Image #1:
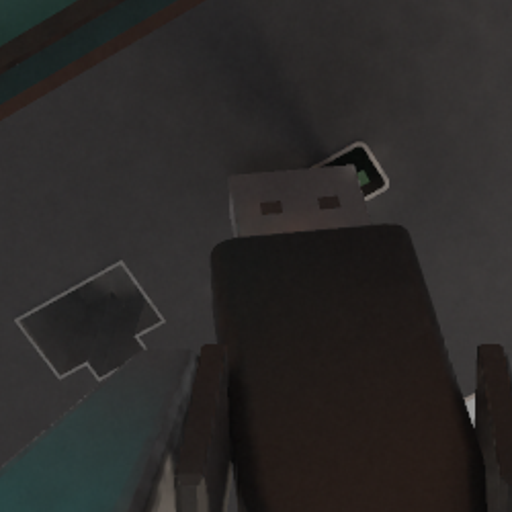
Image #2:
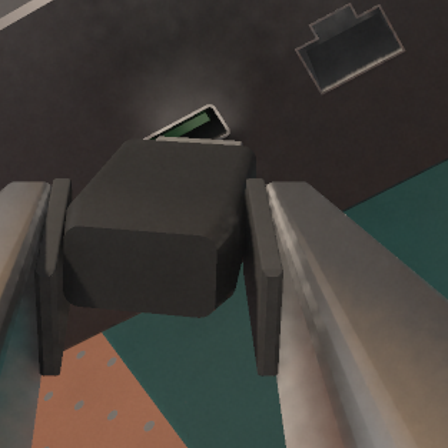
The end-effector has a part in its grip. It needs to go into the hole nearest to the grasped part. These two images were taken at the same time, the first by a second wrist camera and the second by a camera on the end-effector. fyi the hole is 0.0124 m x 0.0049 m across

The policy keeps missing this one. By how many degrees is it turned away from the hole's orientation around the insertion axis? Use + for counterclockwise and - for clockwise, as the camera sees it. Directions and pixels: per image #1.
-31°

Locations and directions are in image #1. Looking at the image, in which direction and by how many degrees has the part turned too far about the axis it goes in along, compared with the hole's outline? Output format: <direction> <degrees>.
clockwise 31

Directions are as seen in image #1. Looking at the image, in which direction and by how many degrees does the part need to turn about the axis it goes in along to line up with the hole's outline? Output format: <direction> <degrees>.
counterclockwise 31

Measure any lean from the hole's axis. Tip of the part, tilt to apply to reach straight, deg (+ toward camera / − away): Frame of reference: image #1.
-13°

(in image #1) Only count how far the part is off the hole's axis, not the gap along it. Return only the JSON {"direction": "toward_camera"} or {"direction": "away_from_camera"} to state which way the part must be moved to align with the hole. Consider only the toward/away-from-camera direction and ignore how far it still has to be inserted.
{"direction": "away_from_camera"}

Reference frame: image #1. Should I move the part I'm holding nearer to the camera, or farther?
I should move it farther.

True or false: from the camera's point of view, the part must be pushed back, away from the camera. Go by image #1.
True

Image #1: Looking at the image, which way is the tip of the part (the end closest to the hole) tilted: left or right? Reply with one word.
left

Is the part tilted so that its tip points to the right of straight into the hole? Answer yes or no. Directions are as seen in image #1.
no

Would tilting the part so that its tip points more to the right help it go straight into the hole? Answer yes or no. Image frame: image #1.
yes

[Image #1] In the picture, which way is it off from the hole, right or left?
left

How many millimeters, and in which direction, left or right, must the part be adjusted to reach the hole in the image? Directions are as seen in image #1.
3 mm, right
